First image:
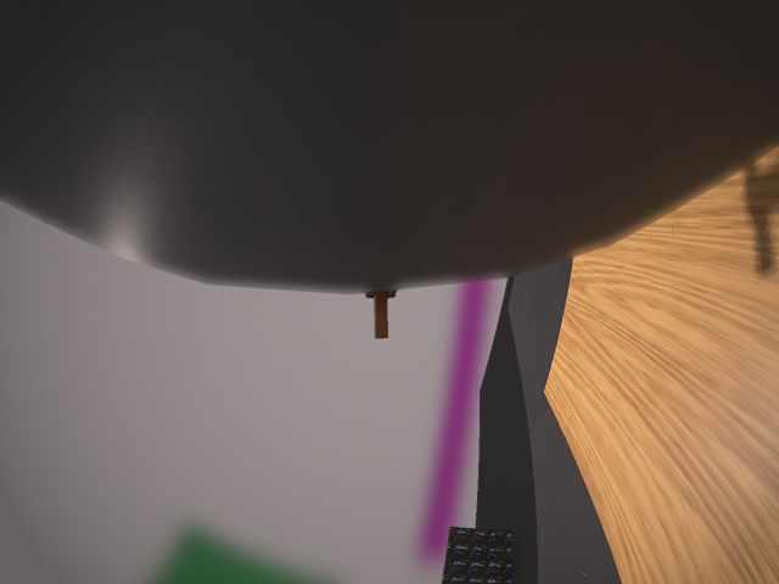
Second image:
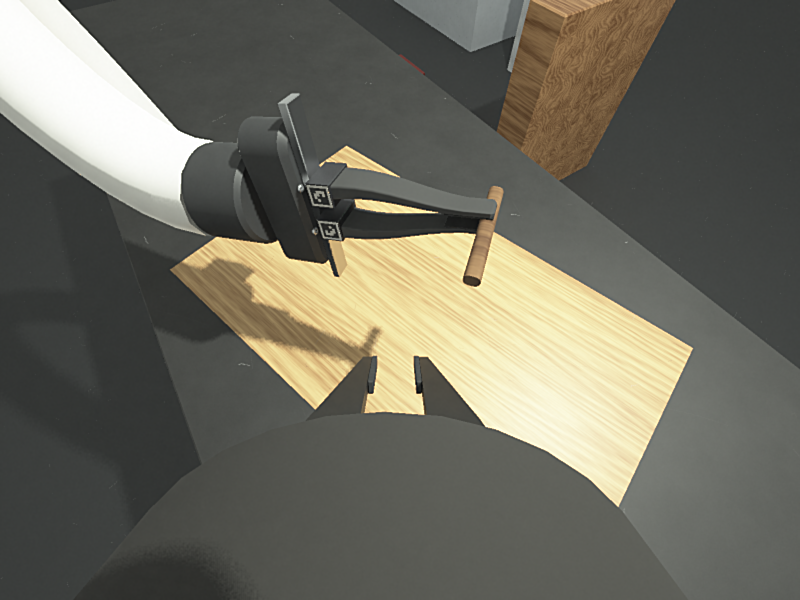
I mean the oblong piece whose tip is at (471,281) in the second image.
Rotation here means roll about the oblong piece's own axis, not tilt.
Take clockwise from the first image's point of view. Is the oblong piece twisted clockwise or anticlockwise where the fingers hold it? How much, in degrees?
anticlockwise, 9°
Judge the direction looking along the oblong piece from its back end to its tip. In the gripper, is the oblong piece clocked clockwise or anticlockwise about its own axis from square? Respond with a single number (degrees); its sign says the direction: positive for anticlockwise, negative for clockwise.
+9
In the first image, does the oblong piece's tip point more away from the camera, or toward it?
away
